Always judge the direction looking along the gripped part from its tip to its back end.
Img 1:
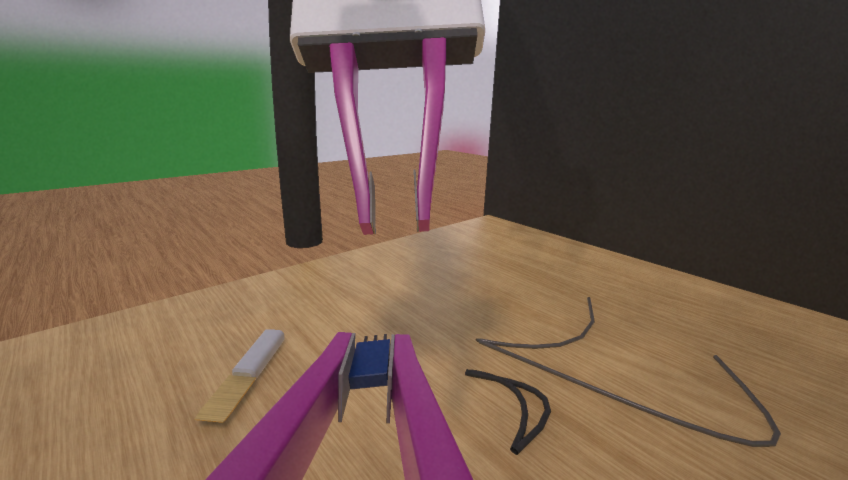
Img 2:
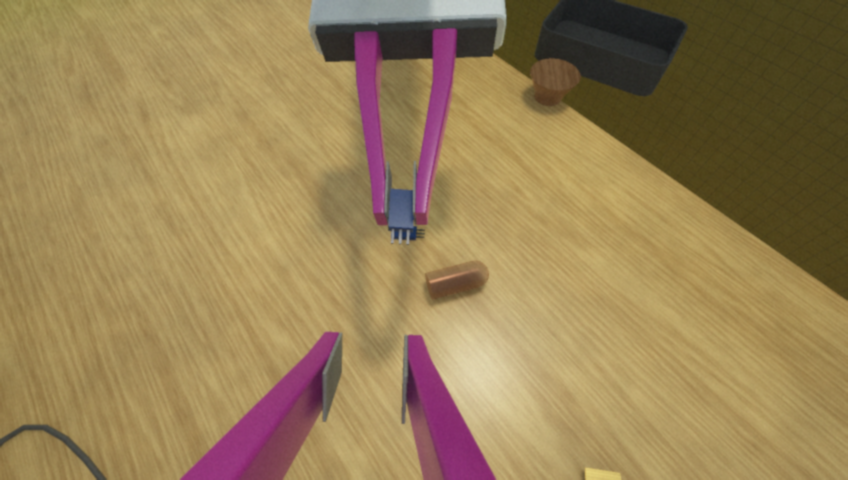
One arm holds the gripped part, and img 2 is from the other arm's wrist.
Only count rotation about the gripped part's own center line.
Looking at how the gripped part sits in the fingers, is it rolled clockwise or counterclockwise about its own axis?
Clockwise
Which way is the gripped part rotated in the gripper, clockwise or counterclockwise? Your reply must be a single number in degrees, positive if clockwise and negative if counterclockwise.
9
